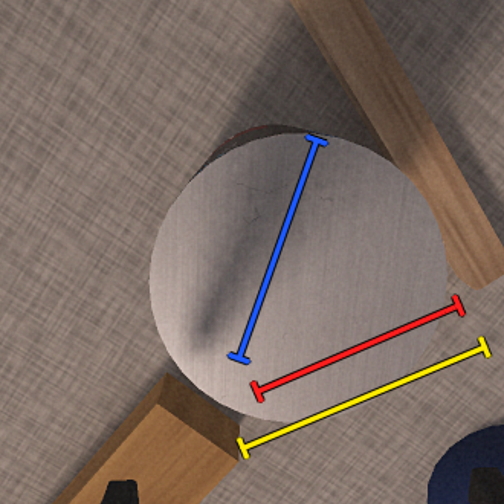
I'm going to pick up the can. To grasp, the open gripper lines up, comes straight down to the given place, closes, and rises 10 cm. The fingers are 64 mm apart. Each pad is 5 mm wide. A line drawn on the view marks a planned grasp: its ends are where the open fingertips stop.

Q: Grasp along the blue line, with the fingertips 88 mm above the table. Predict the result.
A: A finger hits the can on the way in.
